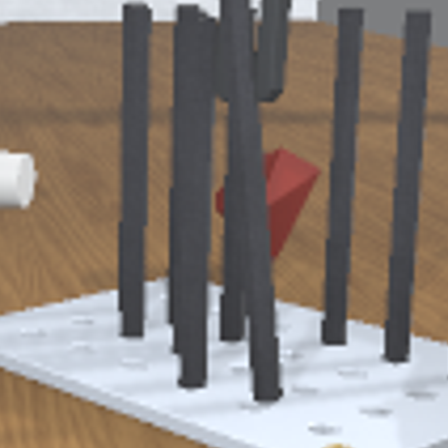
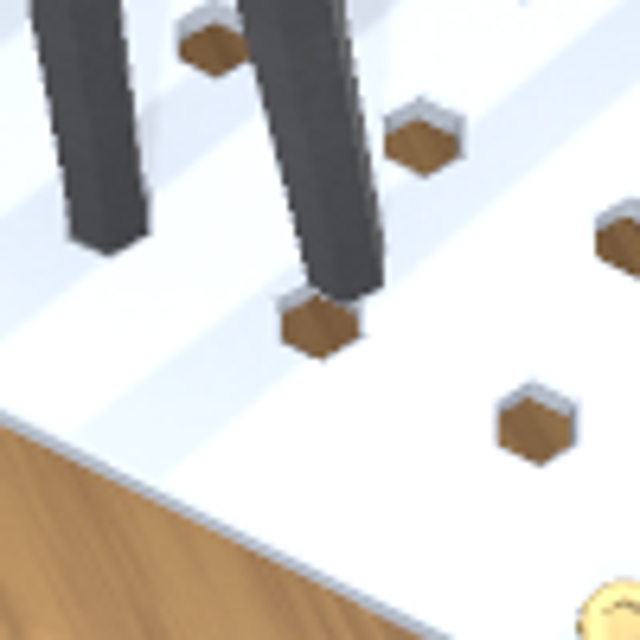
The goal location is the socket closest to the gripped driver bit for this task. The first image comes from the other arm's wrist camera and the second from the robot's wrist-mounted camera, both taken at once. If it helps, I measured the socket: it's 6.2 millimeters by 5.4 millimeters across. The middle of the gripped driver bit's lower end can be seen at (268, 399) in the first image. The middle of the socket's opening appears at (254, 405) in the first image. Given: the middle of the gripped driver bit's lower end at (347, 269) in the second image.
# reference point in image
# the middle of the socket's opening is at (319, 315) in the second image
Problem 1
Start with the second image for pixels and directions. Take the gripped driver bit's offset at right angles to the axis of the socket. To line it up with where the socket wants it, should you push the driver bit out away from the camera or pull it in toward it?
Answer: Pull in

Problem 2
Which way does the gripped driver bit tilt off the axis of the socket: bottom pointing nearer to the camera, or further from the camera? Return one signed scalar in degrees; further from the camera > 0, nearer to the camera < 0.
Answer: +1

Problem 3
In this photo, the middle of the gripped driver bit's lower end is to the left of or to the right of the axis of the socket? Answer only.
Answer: right

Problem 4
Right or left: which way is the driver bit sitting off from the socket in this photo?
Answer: right

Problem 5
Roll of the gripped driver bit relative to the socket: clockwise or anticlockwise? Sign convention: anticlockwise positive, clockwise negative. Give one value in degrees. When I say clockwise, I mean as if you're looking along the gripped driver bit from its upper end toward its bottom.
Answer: -8
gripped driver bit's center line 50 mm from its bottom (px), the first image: (247, 145)
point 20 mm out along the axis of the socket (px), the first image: (258, 305)
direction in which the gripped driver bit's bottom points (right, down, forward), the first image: [0.12, 0.97, 0.19]
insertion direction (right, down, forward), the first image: [0.01, 0.97, 0.23]
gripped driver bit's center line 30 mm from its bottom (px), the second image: (300, 46)
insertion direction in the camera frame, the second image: [0.00, 0.26, 0.97]
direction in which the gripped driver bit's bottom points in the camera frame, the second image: [0.12, 0.24, 0.96]
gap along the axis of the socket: 0.4 mm
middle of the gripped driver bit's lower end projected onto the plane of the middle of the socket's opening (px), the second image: (347, 271)
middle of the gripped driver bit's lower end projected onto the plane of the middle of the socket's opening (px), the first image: (267, 401)
